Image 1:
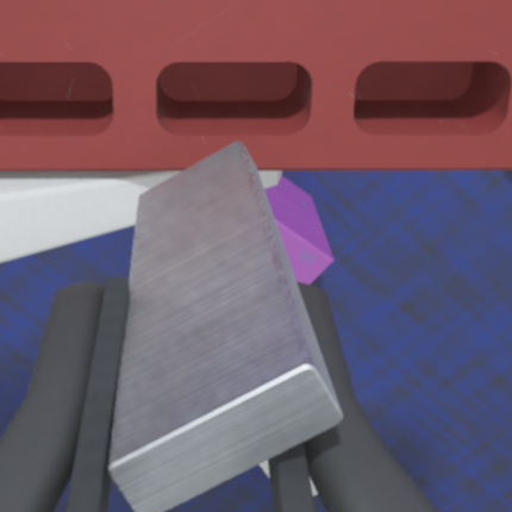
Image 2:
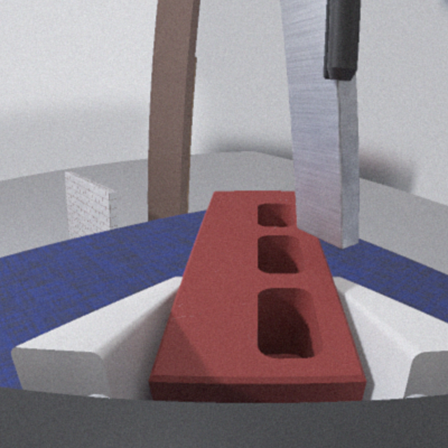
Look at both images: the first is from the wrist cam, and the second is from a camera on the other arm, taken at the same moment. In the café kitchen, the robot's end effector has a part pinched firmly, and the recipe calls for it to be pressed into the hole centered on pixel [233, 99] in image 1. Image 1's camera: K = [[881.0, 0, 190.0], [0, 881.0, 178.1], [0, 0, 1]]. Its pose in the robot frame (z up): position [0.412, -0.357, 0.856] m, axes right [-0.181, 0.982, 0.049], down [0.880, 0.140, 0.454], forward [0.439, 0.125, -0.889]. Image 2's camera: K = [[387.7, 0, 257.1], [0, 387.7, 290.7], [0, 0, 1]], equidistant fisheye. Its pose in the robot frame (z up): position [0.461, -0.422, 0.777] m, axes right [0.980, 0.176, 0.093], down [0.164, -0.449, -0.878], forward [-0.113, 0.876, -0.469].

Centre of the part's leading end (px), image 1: (197, 183)
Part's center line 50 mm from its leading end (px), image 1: (216, 361)
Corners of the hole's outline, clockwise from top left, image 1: (155, 61), (313, 61), (309, 135), (156, 135)
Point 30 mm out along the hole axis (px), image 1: (248, 179)
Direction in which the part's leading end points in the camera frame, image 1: [-0.02, -0.29, 0.96]
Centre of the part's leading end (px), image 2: (326, 235)
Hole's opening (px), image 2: (279, 252)
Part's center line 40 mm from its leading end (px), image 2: (317, 48)
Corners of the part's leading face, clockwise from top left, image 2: (295, 228), (313, 223), (360, 243), (341, 249)
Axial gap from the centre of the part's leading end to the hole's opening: 7 mm
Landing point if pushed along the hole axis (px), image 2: (324, 262)
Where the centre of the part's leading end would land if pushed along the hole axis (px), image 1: (196, 165)
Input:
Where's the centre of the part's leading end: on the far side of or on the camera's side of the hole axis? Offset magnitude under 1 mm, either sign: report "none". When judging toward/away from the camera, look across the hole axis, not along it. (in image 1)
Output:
Far side
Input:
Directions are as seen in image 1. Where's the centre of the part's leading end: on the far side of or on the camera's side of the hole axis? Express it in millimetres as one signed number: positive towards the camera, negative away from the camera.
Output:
-9
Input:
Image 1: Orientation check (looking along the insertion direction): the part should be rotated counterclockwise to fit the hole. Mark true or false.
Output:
False
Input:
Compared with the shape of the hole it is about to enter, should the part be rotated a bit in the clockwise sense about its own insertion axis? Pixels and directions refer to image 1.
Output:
Yes
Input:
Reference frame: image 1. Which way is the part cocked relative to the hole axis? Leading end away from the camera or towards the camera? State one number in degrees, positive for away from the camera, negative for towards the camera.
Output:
5
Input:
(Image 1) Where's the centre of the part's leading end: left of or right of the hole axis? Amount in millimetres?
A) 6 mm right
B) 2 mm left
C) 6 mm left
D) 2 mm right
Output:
C
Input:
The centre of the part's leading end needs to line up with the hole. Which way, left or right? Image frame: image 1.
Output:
Right
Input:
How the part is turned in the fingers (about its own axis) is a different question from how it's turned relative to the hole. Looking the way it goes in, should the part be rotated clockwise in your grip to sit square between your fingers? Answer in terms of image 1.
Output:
Yes
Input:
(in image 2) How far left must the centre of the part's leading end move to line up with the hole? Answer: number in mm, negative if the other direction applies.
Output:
10
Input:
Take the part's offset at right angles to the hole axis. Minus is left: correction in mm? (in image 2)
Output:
-10 mm
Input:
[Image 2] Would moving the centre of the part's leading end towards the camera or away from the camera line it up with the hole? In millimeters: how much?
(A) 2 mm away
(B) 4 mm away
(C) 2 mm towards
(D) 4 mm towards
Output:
B
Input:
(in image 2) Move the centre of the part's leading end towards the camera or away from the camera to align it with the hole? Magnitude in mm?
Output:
Away, 4 mm
